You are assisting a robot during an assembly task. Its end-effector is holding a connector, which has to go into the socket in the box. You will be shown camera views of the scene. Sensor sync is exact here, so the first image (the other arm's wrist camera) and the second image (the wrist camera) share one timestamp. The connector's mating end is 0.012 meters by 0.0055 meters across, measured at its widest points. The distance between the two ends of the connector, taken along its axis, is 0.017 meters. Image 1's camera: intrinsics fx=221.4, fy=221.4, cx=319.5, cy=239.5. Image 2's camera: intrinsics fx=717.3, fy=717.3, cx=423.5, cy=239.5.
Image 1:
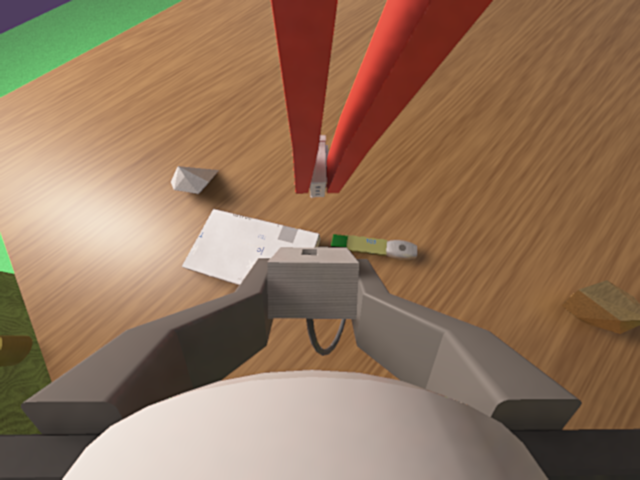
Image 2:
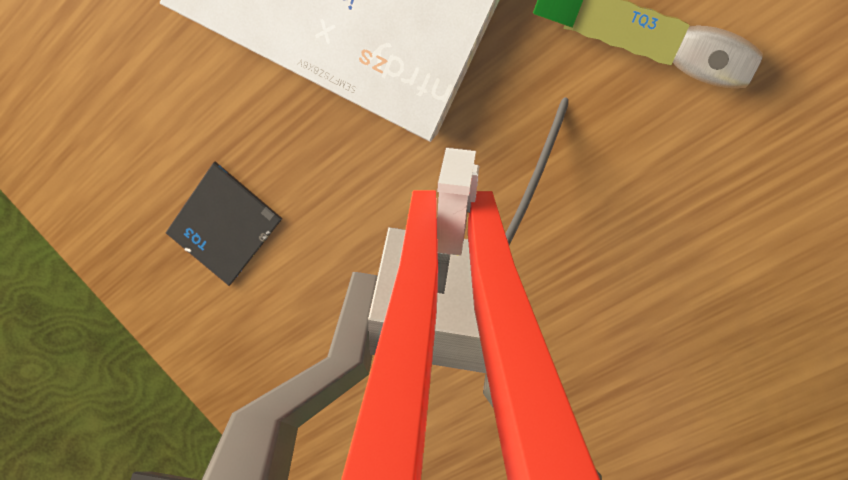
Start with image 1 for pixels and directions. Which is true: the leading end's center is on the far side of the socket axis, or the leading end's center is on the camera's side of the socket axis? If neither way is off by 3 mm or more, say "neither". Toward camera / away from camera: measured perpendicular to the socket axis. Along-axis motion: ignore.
camera's side
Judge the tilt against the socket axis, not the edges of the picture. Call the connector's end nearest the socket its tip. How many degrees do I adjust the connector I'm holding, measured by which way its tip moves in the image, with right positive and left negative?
-2°
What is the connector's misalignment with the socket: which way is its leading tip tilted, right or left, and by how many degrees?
Right, 2 degrees
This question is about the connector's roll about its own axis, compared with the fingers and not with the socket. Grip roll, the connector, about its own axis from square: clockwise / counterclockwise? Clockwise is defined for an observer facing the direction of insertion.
clockwise
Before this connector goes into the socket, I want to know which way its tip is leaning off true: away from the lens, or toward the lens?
Toward the lens
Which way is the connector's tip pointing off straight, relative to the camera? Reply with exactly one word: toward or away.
toward
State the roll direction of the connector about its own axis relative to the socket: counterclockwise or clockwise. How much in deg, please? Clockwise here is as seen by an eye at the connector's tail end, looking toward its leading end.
0 degrees
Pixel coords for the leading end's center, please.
(317, 190)
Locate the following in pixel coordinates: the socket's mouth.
(309, 251)
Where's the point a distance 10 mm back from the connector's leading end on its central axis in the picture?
(317, 165)
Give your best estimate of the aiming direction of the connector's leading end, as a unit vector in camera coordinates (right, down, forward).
[0.03, 0.98, -0.20]
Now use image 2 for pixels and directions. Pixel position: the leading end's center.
(451, 237)
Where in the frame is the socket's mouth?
(435, 269)
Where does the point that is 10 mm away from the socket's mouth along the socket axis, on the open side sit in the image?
(437, 247)
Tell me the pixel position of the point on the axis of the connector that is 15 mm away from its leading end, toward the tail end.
(456, 176)
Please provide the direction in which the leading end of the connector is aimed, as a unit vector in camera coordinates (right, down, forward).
[-0.05, 0.80, 0.60]
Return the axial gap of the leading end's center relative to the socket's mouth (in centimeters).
2.34 cm
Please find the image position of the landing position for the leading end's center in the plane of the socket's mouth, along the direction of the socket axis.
(443, 291)
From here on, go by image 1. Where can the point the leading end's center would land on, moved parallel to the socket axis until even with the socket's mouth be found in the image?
(316, 254)
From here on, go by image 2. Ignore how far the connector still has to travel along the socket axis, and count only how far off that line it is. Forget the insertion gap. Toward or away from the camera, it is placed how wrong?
Too much toward the camera
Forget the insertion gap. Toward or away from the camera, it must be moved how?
Away from the camera
